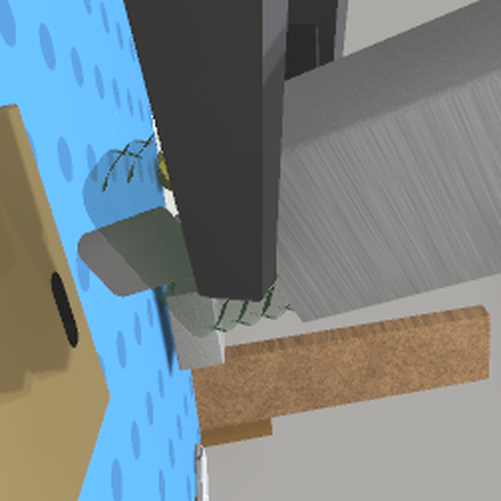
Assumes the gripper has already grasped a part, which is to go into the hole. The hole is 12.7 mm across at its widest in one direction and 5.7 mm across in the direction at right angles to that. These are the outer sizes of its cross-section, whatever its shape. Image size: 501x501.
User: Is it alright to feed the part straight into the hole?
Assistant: No. Swing the part's back end 4 degrees toward the bottom of the picture and 28 degrees to the far side, pivoting on its tip. Twist it 17 degrees clockwise, as seen from its back end. Shift the part 5 mm toward the bottom of the picture and 2 mm to the far side. Then slide it straight in.

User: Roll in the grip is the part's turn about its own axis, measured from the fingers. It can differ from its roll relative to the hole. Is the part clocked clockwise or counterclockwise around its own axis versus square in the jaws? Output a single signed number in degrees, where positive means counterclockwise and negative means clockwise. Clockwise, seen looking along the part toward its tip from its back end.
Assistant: 17

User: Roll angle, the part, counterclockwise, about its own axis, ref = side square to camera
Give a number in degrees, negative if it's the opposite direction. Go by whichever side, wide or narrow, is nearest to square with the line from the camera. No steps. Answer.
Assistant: 31

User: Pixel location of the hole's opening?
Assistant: (65,309)

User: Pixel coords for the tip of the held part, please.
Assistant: (104,266)

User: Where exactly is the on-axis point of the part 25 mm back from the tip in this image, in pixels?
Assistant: (237,221)

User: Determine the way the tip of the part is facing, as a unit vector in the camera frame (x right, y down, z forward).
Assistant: [-0.89, 0.28, 0.37]

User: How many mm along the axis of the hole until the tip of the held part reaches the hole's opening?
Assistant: 8 mm

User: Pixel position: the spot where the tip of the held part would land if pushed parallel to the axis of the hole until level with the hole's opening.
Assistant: (54,276)

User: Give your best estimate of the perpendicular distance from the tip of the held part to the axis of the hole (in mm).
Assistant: 6
